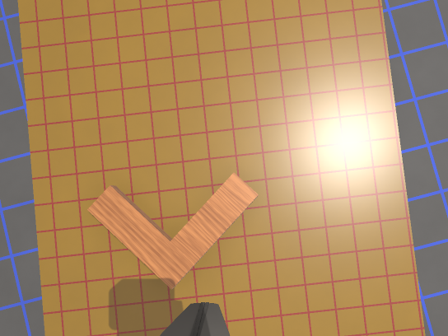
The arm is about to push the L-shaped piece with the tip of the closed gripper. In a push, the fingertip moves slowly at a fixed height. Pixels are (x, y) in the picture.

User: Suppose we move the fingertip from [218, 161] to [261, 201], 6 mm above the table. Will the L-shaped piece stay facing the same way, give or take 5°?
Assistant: No.
